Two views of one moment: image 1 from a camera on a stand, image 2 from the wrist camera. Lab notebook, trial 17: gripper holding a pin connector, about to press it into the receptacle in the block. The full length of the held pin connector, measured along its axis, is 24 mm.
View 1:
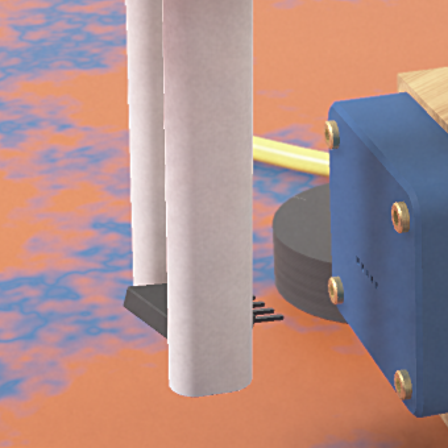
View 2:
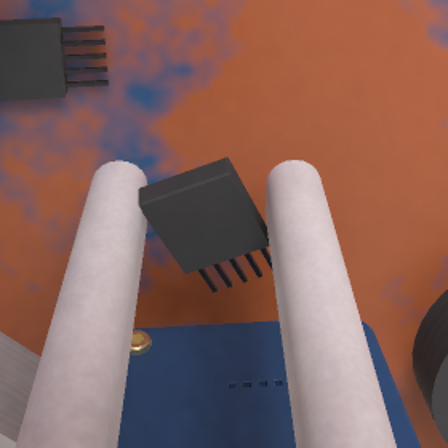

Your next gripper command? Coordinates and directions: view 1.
Swing the pin connector's tail end 3 degrees toward the bottom of the picture and 29 degrees away from the viewer, pivoting on its leading end. Turn it 4 degrees anticlockwise, as seen from its tail end. Shift the pin connector 2.4 mm toward the top of the picture and 2.3 mm away from the viewer. Then push it straight in.
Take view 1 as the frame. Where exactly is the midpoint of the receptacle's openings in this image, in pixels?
[366, 273]
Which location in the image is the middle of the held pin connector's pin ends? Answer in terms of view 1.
[263, 304]
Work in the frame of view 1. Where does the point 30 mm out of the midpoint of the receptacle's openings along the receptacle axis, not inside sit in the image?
[195, 300]
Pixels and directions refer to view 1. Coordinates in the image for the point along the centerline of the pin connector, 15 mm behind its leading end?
[193, 310]
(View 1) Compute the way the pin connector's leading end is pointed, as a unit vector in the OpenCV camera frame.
[0.70, -0.03, 0.71]
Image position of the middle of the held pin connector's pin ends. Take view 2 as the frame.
[245, 280]
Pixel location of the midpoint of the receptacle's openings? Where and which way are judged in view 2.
[262, 383]
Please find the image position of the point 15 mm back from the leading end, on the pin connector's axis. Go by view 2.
[208, 221]
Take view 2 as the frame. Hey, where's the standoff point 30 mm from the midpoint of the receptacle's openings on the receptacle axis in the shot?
[267, 222]
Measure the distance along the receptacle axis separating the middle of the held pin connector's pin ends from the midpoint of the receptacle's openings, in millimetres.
19.2
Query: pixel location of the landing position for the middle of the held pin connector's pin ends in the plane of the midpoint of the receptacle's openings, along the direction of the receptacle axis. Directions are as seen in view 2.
[243, 379]
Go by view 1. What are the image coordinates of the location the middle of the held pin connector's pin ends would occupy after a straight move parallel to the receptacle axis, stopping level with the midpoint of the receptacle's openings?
[372, 286]
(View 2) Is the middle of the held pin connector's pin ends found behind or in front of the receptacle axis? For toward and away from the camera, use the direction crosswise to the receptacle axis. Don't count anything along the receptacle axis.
Behind
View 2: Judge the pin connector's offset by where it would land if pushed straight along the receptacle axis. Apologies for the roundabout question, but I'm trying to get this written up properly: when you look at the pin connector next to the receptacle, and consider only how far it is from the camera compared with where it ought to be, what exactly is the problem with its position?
It's too far from the camera
